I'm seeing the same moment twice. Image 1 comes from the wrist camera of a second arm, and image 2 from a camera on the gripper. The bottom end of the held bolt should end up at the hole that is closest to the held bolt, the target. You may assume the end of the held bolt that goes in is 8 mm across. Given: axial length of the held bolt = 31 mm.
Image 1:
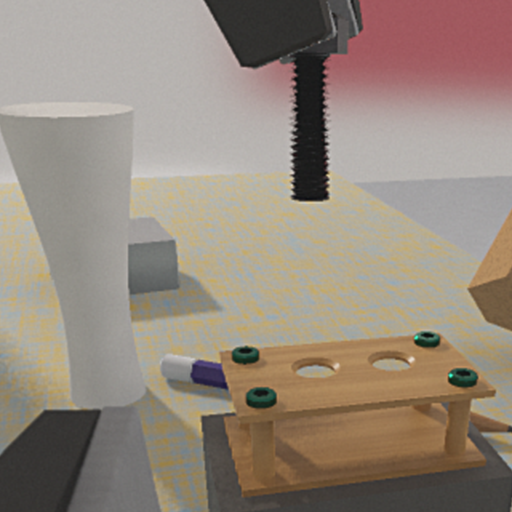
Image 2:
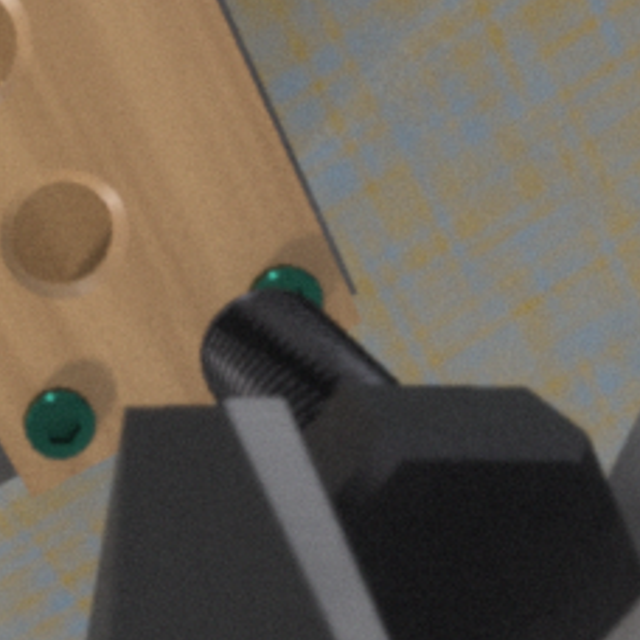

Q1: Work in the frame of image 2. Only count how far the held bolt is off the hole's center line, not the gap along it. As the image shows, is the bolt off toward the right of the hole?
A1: Yes
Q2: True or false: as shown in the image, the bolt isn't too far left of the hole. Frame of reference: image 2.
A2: True
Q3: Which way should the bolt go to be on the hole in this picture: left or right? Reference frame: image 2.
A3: left
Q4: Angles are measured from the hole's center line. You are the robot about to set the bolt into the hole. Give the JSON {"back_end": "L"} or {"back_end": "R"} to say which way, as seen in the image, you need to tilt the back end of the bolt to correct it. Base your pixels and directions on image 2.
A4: {"back_end": "R"}
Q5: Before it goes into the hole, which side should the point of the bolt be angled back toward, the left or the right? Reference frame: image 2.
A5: It should be angled back toward the left.
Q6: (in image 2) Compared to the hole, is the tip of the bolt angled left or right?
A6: Right.
